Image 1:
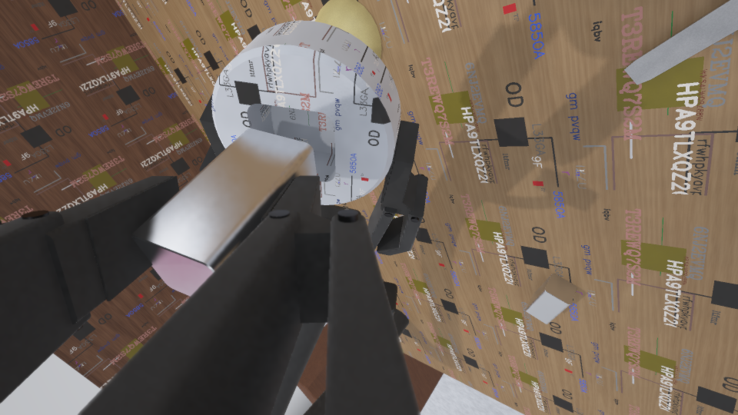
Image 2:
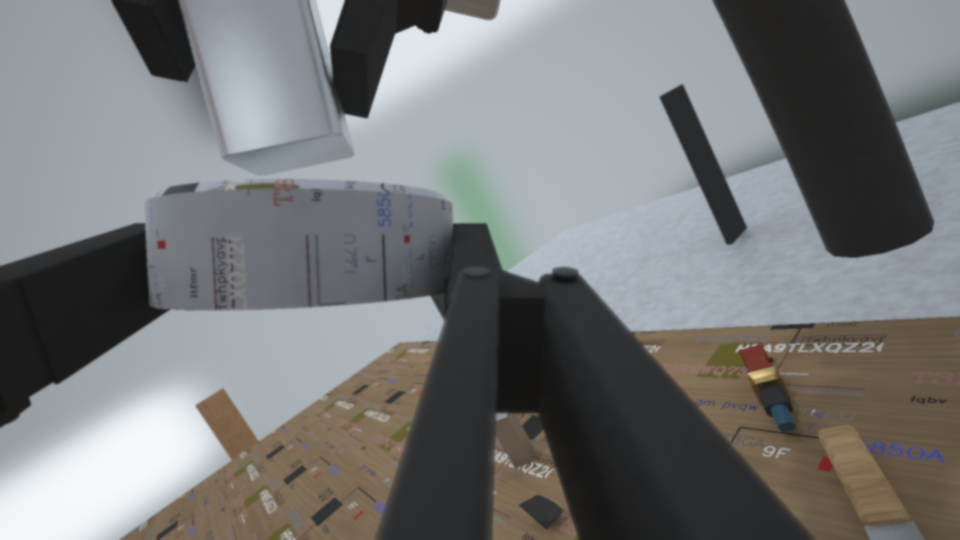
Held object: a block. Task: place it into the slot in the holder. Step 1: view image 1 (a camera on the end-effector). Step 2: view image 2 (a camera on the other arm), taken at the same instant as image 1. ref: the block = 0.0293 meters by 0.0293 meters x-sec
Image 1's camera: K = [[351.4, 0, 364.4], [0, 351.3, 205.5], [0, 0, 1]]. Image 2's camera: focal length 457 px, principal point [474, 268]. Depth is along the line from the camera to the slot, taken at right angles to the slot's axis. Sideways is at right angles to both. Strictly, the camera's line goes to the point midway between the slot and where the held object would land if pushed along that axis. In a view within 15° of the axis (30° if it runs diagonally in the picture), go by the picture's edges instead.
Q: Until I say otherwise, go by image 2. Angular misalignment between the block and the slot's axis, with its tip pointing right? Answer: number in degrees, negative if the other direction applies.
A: 12

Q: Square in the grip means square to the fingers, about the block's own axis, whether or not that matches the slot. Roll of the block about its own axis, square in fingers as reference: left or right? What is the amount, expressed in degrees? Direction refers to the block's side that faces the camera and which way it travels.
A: 0 degrees

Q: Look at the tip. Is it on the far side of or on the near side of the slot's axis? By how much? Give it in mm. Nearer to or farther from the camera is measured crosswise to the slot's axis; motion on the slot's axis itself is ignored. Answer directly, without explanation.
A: 1 mm to the near side

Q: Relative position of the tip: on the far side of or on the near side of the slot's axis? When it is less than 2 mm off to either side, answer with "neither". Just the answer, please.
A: neither
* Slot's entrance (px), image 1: [293, 145]
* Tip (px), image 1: [284, 165]
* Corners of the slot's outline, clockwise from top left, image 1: [244, 101], [334, 114], [335, 183], [259, 171]
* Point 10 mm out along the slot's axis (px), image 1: [285, 160]
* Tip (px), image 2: [296, 157]
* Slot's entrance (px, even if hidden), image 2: [299, 199]
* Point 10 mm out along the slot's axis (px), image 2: [298, 162]
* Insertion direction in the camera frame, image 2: [0.03, 1.00, 0.04]
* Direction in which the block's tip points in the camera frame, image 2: [0.23, 0.97, 0.08]
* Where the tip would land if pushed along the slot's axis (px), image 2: [297, 198]
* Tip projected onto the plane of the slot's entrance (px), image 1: [293, 148]

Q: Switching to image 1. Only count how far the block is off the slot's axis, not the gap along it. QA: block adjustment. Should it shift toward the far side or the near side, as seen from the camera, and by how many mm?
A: Near side, 1 mm

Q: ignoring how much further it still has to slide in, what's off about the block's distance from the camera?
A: it's too far

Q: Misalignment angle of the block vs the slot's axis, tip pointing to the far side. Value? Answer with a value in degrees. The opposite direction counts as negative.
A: -7
